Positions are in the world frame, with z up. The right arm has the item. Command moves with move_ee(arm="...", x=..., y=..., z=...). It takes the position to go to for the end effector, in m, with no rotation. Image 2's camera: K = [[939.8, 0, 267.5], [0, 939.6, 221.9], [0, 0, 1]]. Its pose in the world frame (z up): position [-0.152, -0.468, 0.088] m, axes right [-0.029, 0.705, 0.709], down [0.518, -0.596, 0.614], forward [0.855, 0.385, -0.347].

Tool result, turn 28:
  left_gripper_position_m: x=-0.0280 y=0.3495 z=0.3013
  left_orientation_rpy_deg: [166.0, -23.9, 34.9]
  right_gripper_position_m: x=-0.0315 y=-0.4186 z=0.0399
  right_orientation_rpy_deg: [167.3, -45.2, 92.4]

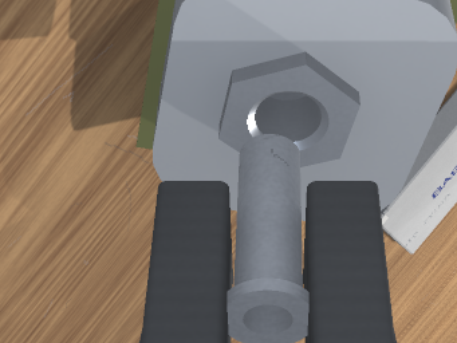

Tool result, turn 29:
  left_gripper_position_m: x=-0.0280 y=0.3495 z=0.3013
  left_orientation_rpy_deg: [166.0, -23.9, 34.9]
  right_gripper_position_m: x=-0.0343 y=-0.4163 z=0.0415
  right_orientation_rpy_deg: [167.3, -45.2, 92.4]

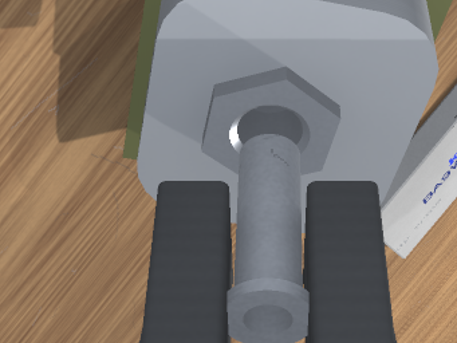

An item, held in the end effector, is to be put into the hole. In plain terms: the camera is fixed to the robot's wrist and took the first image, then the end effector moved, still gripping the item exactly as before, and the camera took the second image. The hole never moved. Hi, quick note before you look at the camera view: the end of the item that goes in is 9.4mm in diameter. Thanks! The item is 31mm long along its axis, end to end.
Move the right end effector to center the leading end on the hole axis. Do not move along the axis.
move_ee(arm="right", x=-0.0347, y=-0.4162, z=0.0414)

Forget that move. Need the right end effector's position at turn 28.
x=-0.0315 y=-0.4186 z=0.0399
